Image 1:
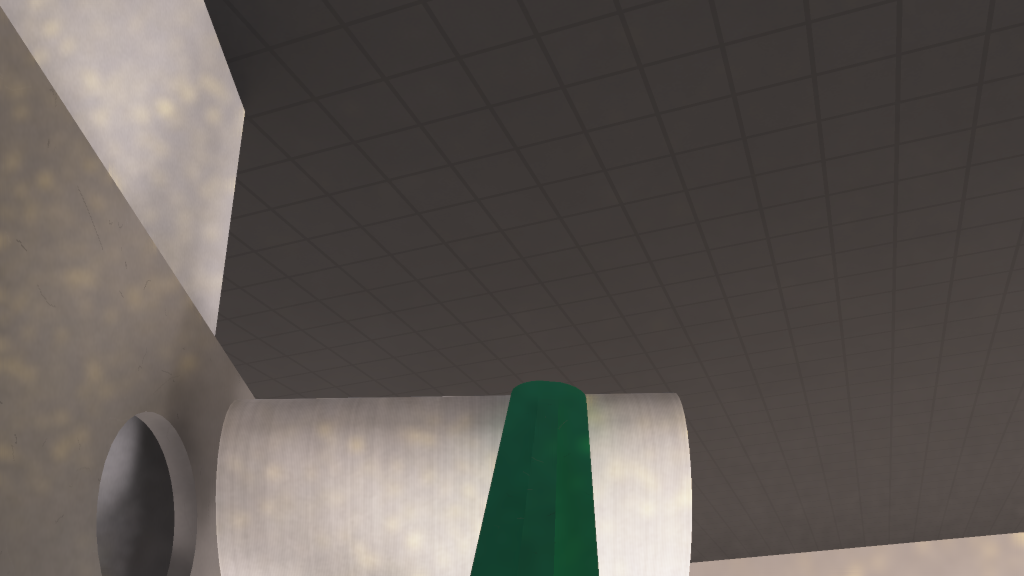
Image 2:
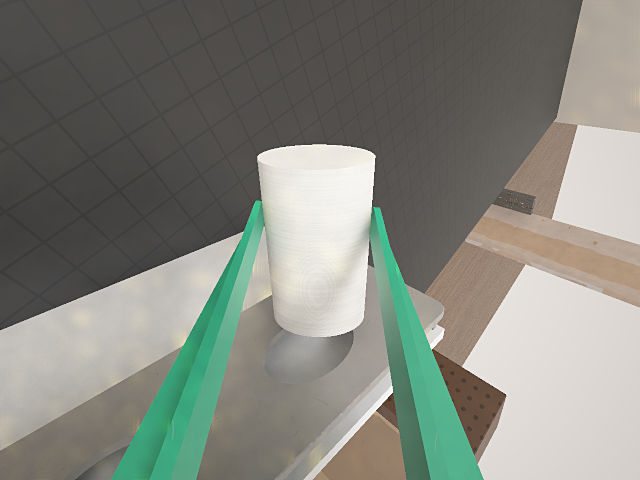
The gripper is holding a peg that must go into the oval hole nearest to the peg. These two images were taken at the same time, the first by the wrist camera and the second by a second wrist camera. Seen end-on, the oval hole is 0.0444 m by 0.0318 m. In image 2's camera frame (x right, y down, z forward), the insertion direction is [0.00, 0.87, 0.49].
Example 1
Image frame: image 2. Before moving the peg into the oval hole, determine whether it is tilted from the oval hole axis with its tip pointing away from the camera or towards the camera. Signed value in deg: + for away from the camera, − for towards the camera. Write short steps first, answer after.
If it were straight, the peg would be seen about 47° from end-on
It's seen about 46° from end-on
Its back end leans 47 - 46 = 1° towards the camera, so its tip points away from the camera
Answer: 1
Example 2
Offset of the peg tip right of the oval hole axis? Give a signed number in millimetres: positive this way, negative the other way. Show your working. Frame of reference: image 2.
Tip at [319, 313], oval hole at [310, 345]
Gap along the axis ≈ 11.3 mm
Pushed straight in, it lands at [319, 332]
Its miss has a component of 9.1 px right
Scale that way ≈ 2.25 px/mm
Offset = 9.1 / 2.25 = 4.0 mm
Answer: 4.0
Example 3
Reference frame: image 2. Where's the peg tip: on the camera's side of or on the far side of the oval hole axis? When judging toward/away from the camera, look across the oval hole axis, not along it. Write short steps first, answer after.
Image 2: tip at [319, 313], oval hole at [310, 345]
Image 1: tip at [242, 514], oval hole at [154, 520]
Let g be the gap along the axis, d the offset away from image 2's camera, and s the offset to the right in image 2
s ≈ 4.1 mm
In image 2 it looks 12.9 mm out along the axis: 0.67 g + 0.74 d - 0.01 s = 12.9
In image 1 it looks 13.4 mm out along the axis: 0.95 g + 0.27 d + 0.18 s = 13.4
Solving: g = 11.3 mm, d = 7.3 mm
Answer: Far side
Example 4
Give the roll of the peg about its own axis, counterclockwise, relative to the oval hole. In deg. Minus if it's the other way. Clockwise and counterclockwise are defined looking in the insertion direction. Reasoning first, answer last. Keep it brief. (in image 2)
Across its tip, its midline runs from [275, 313] to [363, 313]
Matched to the oval hole, that would run from [284, 337] to [348, 292]
So it's rolled about 46° clockwise
Answer: -46
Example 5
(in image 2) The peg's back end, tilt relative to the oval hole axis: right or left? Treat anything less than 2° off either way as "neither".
neither
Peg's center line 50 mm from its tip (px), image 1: [547, 508]
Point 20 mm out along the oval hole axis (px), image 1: [285, 517]
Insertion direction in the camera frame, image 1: [-1.00, 0.01, -0.04]
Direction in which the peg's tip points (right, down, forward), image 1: [-1.00, 0.01, -0.02]
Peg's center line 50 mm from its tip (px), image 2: [317, 212]
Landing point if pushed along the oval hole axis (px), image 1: [172, 515]
